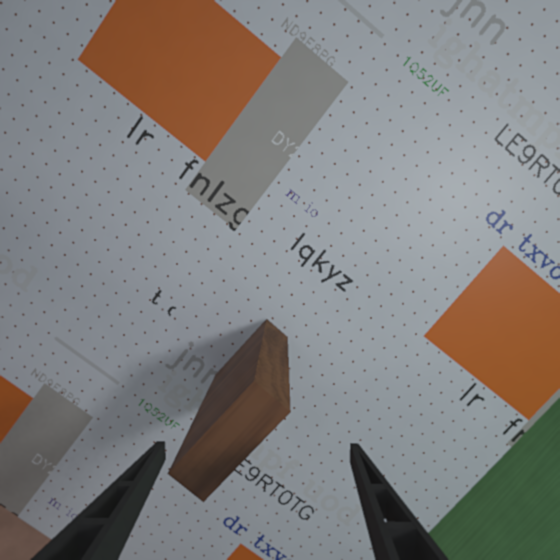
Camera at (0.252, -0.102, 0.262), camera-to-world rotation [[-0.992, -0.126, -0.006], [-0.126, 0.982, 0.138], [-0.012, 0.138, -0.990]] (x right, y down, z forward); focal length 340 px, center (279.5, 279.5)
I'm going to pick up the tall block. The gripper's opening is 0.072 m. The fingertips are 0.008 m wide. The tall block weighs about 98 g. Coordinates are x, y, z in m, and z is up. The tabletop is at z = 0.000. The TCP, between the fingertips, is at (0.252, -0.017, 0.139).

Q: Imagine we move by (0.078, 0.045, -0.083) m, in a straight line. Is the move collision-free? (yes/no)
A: no
